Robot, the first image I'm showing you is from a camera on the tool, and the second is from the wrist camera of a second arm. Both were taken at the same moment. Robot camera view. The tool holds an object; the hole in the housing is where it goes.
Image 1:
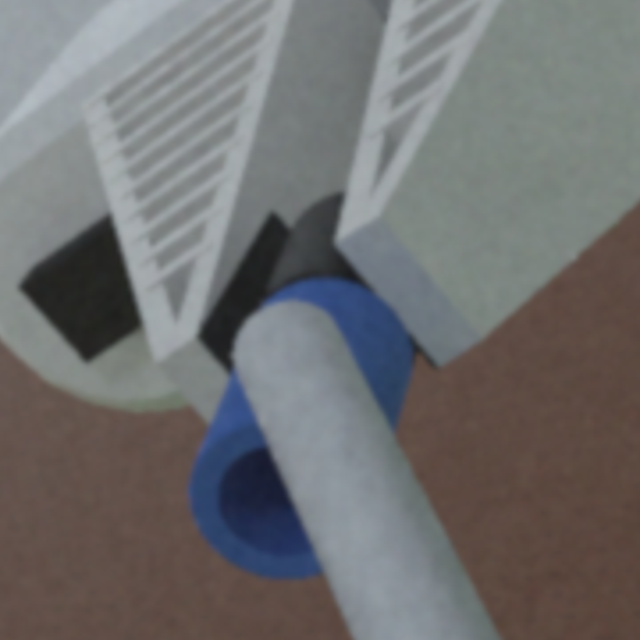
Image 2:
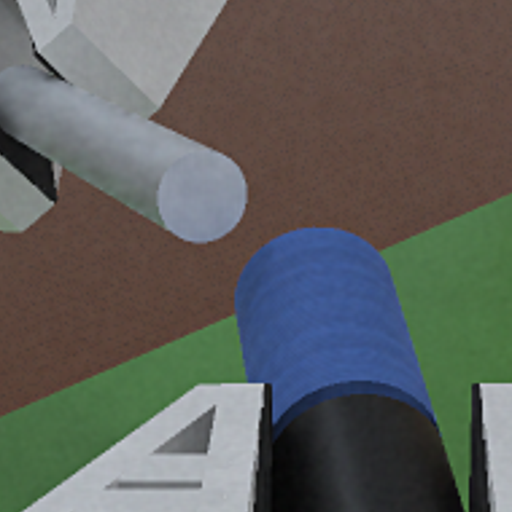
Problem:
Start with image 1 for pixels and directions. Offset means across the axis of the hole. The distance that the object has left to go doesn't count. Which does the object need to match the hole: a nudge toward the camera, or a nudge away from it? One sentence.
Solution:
It needs a nudge away from the camera.

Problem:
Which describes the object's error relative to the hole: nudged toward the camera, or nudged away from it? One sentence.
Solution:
It's nudged toward the camera.

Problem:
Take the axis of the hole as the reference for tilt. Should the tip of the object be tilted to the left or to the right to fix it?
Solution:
The tip should be tilted to the right.
